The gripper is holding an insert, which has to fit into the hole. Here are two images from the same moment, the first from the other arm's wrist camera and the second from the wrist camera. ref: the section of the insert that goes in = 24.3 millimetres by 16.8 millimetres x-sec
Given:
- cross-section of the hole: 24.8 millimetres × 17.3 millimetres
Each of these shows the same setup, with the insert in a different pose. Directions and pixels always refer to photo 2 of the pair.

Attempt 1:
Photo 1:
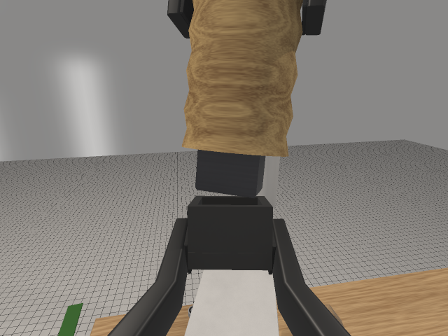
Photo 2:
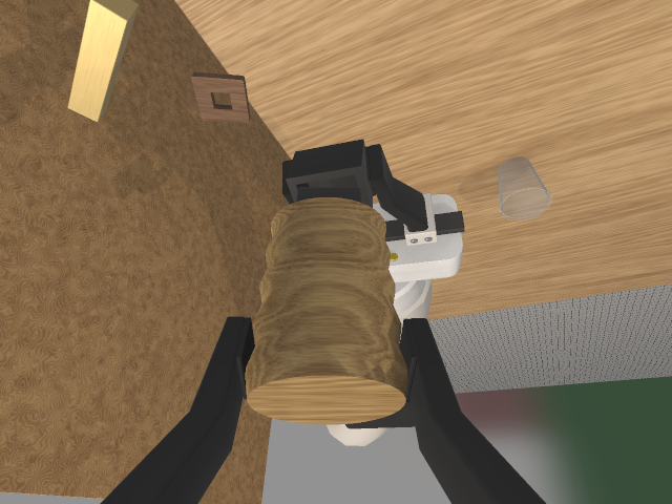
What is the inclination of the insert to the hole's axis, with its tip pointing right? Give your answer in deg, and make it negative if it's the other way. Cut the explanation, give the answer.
-6
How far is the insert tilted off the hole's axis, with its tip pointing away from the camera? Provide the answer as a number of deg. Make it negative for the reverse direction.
-2
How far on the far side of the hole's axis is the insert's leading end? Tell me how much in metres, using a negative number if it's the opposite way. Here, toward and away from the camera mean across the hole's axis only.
0.0000
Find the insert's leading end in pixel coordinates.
(329, 203)
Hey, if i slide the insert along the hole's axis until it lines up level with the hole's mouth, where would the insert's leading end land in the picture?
(330, 197)
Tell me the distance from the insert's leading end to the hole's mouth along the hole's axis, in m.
0.0043 m

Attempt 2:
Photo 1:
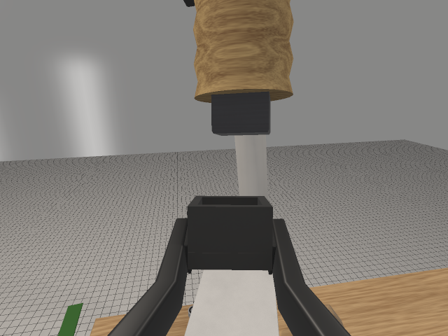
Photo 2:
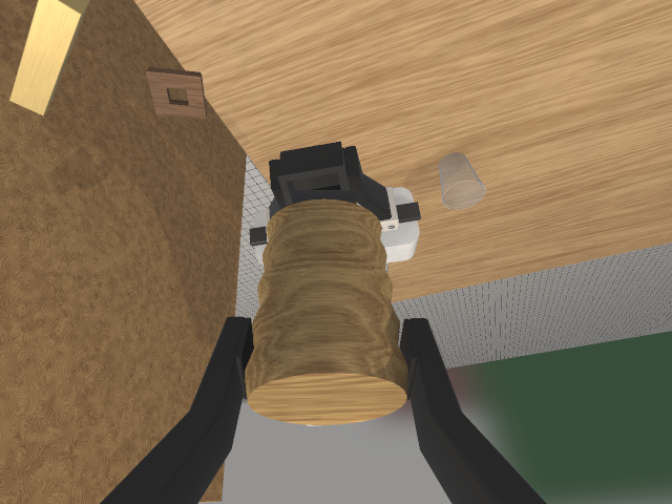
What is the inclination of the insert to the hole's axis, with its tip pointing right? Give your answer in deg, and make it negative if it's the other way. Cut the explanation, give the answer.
1
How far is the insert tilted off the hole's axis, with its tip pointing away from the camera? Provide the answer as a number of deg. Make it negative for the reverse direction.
0
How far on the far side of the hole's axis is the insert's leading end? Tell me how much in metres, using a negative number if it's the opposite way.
-0.0118
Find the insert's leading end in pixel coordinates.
(323, 206)
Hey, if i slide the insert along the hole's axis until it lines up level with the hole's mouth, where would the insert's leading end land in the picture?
(322, 170)
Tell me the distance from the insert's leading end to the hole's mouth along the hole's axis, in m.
0.0283 m
